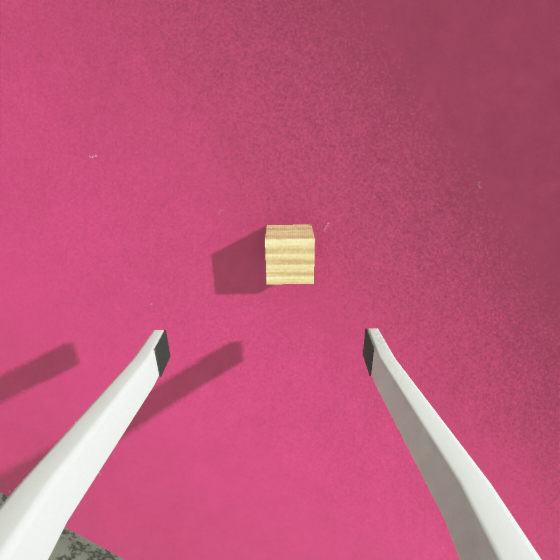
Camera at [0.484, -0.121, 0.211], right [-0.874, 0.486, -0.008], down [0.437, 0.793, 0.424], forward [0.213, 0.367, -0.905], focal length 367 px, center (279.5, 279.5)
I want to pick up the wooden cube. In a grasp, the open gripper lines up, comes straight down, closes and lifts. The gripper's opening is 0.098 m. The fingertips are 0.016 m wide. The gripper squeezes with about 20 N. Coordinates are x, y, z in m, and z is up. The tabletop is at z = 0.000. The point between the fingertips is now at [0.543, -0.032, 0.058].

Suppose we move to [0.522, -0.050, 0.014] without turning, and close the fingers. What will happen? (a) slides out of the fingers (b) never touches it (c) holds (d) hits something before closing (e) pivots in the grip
c

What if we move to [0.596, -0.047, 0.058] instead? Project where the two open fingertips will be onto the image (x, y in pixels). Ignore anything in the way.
[67, 362] and [256, 360]

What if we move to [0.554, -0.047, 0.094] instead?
[99, 378] and [341, 376]

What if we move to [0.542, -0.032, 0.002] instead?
[194, 291] and [347, 290]

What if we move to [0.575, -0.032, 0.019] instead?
[144, 327] and [303, 326]

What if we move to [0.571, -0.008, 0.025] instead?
[170, 358] and [327, 357]

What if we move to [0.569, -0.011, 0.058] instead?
[151, 391] and [333, 390]

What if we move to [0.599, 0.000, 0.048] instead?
[127, 410] and [293, 409]

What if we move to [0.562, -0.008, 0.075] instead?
[155, 414] and [353, 412]
